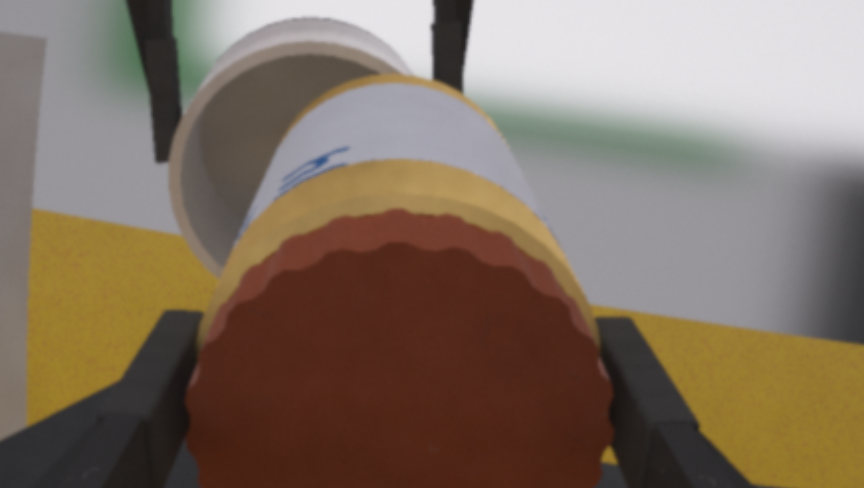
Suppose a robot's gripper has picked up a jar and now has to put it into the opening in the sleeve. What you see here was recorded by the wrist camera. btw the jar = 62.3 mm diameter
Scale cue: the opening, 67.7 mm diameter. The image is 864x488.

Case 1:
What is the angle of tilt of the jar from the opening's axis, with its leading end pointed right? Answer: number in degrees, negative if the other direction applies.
5
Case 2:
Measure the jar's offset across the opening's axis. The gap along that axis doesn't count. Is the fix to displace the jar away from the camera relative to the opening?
No
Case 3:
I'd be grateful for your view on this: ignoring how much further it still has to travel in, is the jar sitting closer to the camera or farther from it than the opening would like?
farther
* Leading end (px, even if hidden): (392, 194)
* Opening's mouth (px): (310, 183)
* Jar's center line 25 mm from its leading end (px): (393, 229)
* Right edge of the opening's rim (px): (439, 165)
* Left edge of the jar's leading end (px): (279, 207)
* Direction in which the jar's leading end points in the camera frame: [0.00, -0.34, 0.94]
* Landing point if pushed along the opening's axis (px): (390, 184)
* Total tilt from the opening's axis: 5°
